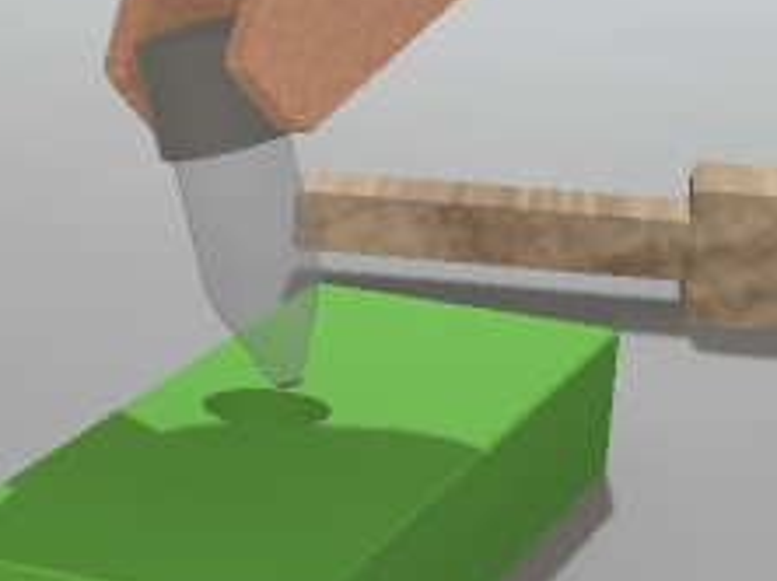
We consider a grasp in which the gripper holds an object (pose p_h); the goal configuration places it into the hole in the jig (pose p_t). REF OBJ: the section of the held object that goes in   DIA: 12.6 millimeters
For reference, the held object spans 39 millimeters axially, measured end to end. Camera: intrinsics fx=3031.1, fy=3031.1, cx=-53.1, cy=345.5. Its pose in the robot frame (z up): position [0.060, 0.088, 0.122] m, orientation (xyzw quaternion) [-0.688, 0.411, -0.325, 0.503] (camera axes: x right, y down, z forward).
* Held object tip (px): (288, 384)
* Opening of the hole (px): (266, 407)
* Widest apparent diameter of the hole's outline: 128 px
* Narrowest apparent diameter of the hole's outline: 38 px
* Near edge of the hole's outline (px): (265, 426)
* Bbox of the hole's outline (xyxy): [202, 388, 330, 427]
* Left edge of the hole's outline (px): (202, 403)
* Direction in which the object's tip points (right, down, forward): [0.25, 0.95, 0.19]
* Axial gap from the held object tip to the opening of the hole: 8.1 mm
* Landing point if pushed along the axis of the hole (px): (283, 455)
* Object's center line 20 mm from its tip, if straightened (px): (301, 203)
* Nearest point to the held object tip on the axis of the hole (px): (271, 339)

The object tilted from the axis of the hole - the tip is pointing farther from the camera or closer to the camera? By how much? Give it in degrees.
3 degrees closer

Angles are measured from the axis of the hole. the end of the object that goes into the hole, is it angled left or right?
right

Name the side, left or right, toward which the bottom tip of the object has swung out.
right

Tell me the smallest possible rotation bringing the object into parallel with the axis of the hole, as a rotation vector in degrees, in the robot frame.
[17, 3, 0]

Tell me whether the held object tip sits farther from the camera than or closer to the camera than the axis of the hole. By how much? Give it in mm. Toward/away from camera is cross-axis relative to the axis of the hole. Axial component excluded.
17.0 mm closer

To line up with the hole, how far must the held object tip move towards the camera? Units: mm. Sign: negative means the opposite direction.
-17.0

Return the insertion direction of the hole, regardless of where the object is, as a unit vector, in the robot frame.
[0.00, 0.00, -1.00]

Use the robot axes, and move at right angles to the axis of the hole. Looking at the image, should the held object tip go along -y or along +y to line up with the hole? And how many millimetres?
7.8 mm +y
